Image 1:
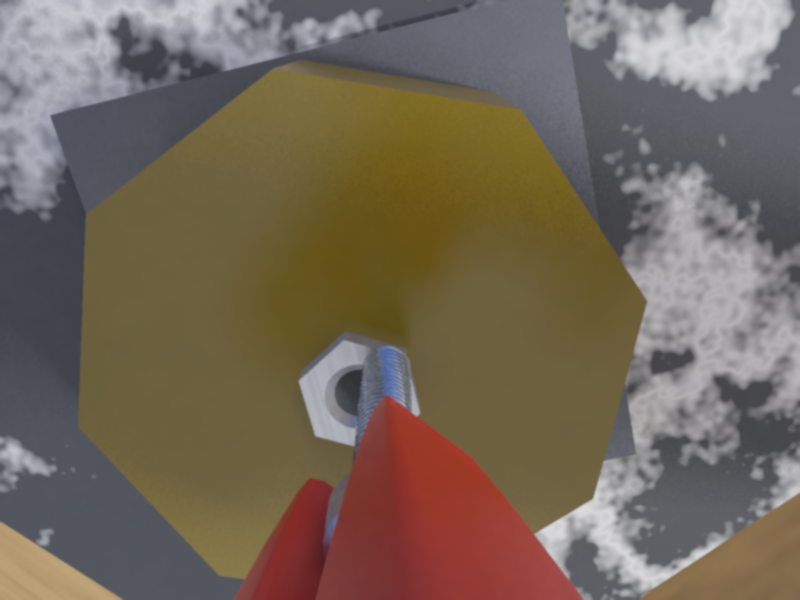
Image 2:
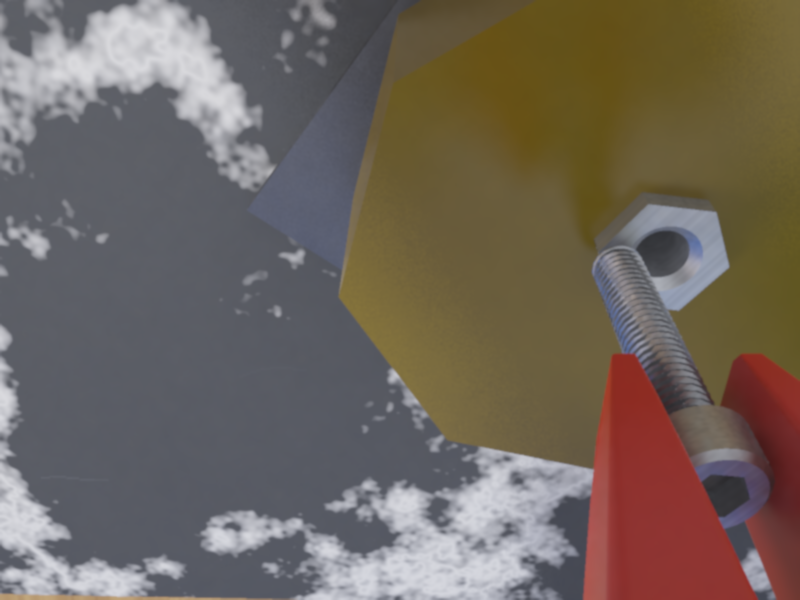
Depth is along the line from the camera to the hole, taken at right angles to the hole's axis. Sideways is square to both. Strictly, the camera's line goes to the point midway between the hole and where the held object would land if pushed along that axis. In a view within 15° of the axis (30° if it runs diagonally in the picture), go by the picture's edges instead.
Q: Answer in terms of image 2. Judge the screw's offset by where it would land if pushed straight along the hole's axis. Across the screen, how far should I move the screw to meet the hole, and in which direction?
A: 9 mm to the right
